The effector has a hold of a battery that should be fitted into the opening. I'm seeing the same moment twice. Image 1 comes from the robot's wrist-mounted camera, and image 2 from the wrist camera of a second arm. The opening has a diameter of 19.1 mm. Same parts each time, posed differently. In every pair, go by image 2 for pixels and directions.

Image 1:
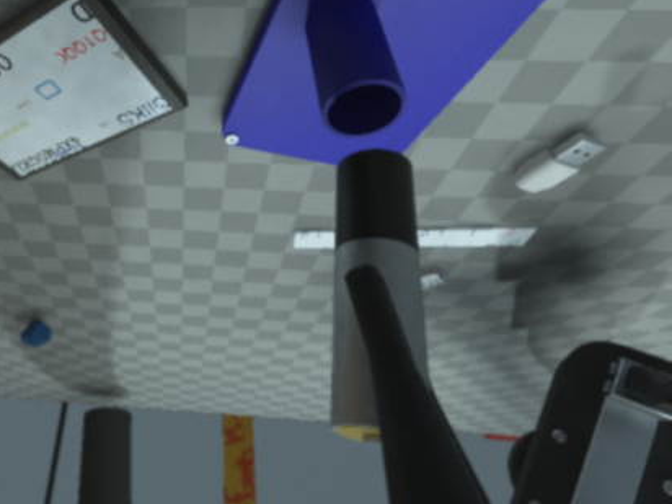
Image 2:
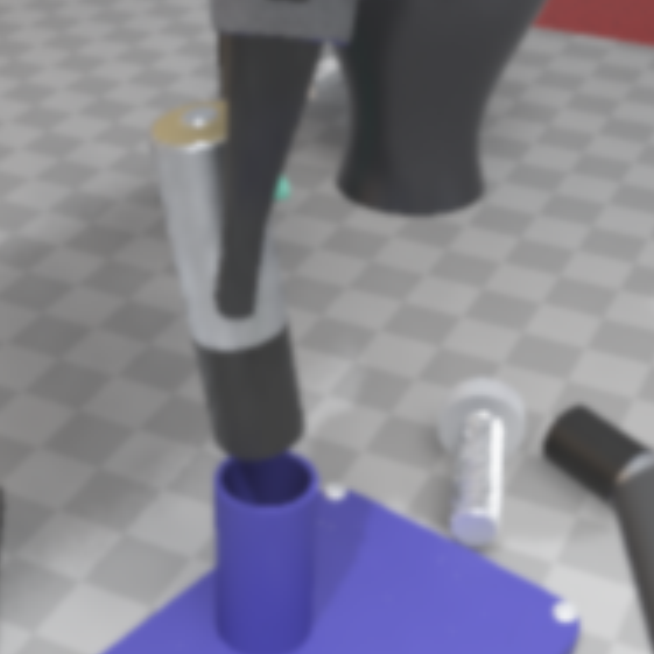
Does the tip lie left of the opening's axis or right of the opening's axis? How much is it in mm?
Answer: Left, 1 mm
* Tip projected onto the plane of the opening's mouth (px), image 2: [259, 495]
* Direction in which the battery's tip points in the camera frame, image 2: [0.17, 0.78, 0.61]

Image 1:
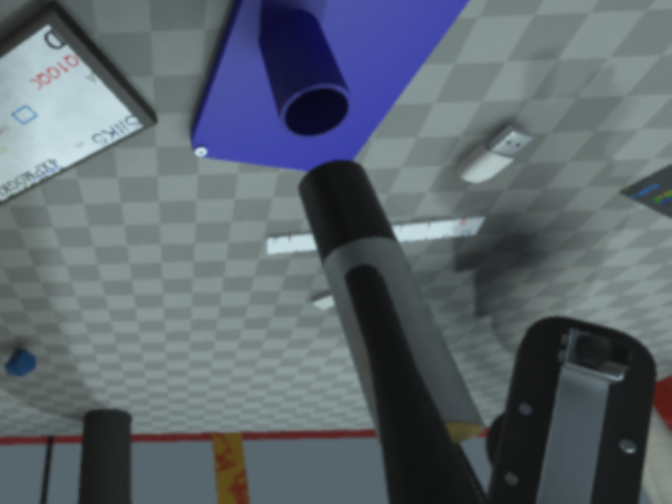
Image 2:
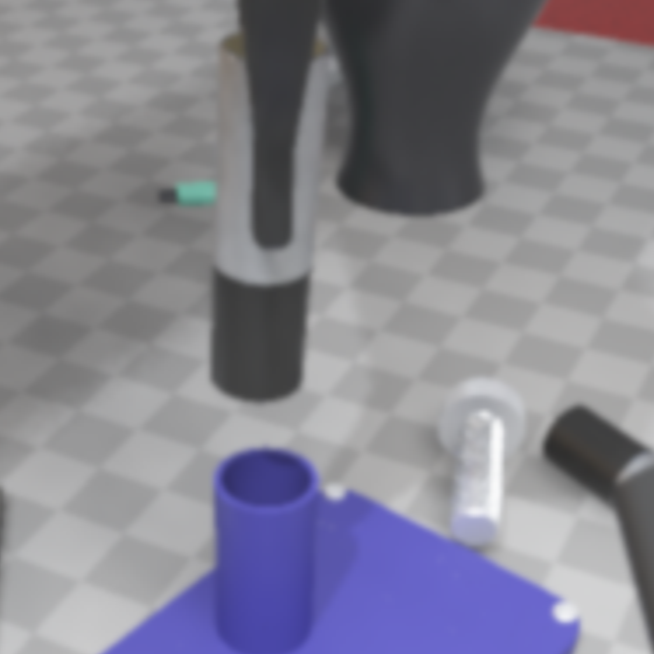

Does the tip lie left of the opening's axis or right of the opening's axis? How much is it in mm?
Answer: Left, 2 mm
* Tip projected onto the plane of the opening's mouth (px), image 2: [255, 483]
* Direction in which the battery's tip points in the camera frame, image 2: [-0.03, 0.80, 0.60]

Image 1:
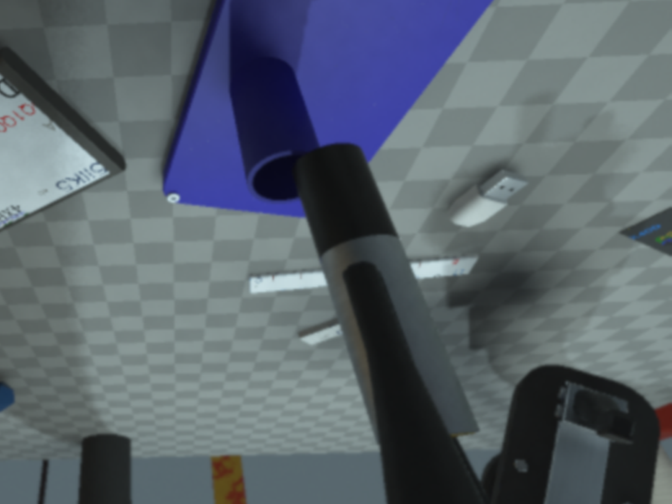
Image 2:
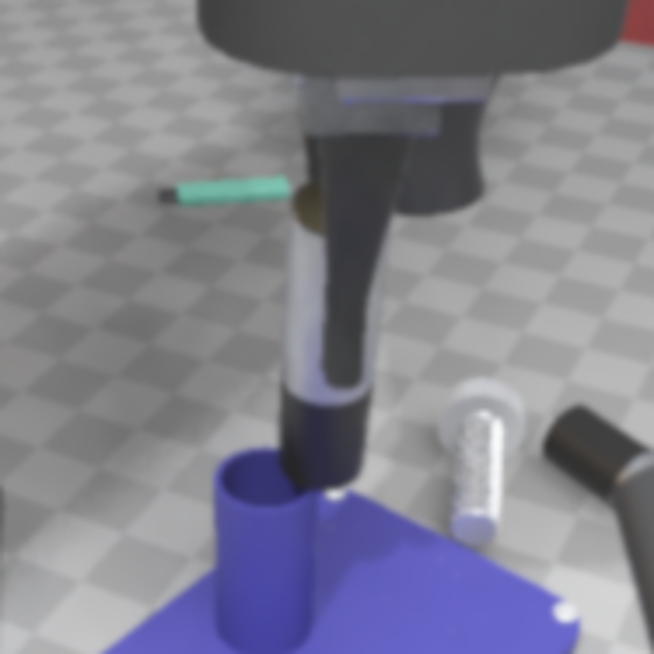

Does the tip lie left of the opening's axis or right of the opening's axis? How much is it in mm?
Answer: Right, 11 mm
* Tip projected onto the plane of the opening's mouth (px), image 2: [320, 468]
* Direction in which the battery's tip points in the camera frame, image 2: [0.00, 0.66, 0.75]

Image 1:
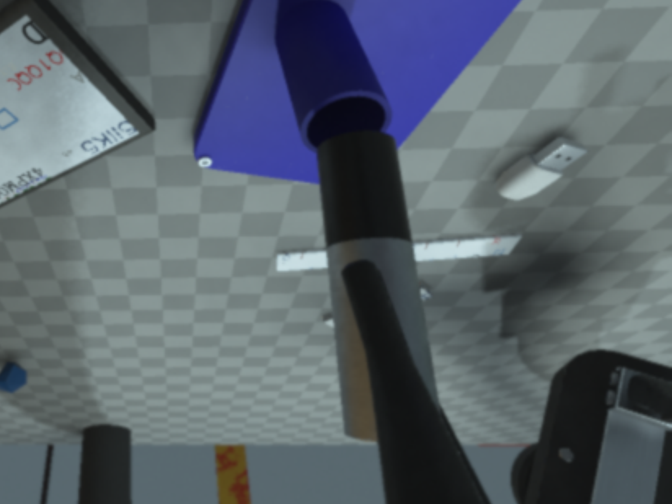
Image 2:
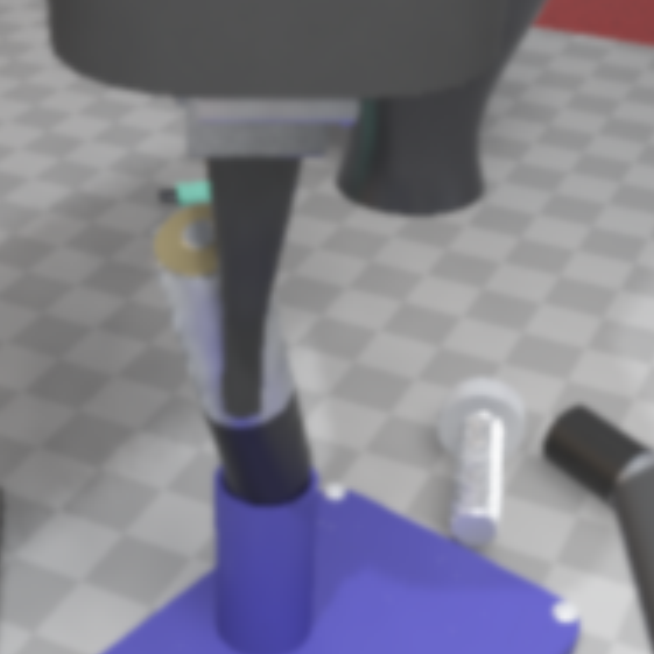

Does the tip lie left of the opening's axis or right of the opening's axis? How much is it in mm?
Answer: 0 mm
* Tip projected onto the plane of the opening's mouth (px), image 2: [268, 486]
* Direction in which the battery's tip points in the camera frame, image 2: [0.19, 0.57, 0.80]

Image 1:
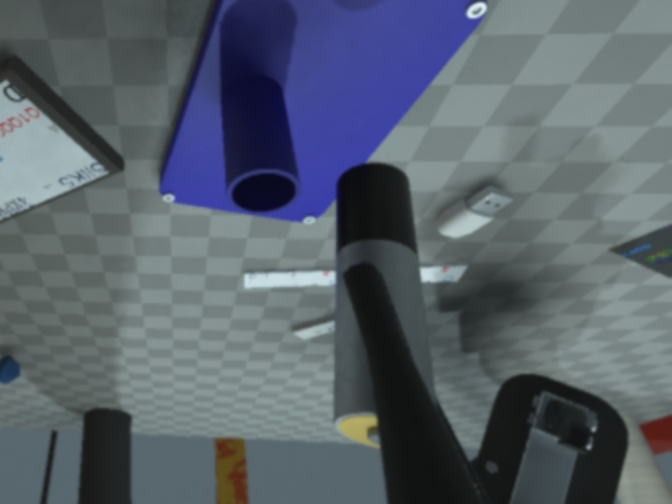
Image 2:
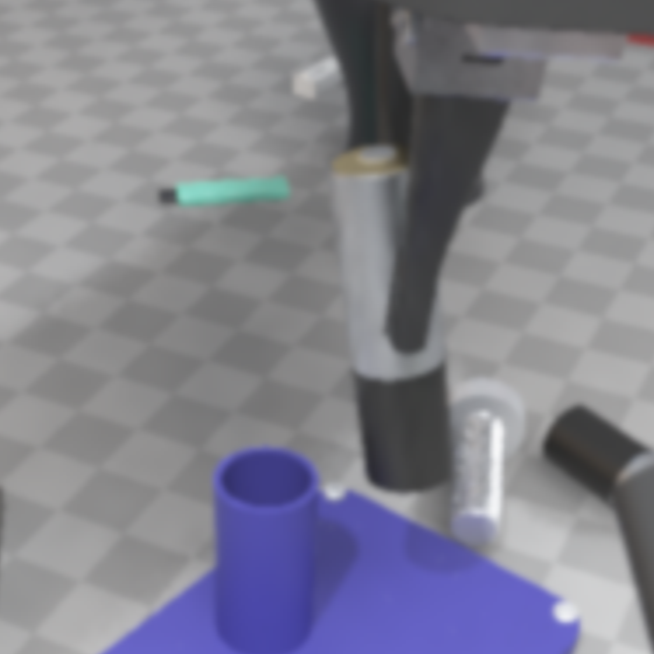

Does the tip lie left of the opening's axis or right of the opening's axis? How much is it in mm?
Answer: Right, 29 mm
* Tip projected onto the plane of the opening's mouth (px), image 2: [408, 490]
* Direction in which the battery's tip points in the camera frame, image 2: [0.16, 0.86, 0.49]
